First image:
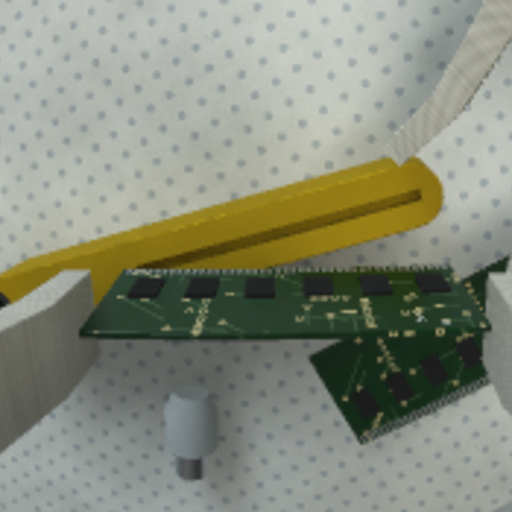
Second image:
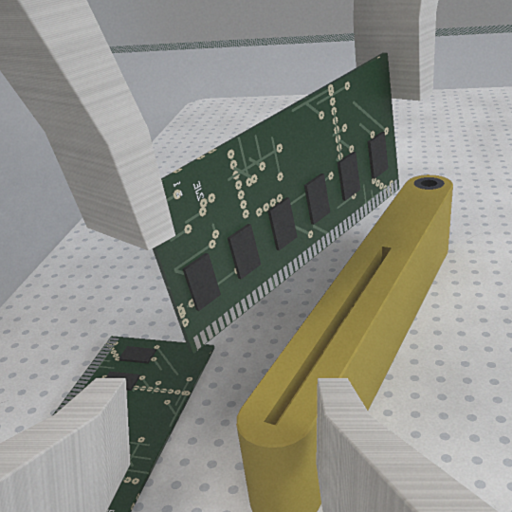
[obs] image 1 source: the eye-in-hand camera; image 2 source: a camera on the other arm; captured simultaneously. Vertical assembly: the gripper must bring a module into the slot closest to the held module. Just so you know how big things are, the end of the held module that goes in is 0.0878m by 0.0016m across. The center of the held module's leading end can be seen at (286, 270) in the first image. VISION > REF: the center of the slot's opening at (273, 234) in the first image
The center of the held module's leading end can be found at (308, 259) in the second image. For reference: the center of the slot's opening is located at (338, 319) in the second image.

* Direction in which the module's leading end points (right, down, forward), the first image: [-0.07, -0.21, 0.97]
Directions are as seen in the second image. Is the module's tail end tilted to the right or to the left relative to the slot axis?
Left
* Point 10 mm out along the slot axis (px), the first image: (269, 242)
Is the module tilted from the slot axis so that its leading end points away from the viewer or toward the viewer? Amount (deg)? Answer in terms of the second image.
Away, 1.3°
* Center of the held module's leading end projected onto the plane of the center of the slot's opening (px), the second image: (313, 323)
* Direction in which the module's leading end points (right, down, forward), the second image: [0.19, 0.80, 0.56]
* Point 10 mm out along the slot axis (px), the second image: (337, 291)
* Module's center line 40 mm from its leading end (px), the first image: (284, 334)
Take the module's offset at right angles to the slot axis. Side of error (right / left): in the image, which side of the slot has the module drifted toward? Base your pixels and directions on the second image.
Left
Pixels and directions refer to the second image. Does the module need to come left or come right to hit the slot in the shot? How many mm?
Right, 7.6 mm
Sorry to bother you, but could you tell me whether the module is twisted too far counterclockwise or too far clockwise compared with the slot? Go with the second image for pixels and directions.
Clockwise
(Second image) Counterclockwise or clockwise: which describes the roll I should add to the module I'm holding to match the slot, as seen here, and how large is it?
Counterclockwise, 15.8°.
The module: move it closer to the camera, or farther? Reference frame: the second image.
Farther
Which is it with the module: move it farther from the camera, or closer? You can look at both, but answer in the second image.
Move it farther from the camera, 1.2 mm.
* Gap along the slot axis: 21.6 mm
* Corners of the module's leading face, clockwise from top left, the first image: (131, 268), (441, 264), (441, 269), (132, 274)
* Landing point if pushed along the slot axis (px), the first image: (293, 251)
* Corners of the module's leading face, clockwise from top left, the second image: (195, 346), (391, 191), (396, 192), (200, 349)
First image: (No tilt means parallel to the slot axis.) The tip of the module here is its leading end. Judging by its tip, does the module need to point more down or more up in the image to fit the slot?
down
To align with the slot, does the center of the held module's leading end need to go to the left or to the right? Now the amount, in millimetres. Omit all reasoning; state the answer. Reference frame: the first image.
Left, 5.8 mm
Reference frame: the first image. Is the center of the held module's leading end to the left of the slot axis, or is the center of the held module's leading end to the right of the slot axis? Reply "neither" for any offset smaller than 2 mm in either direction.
Right
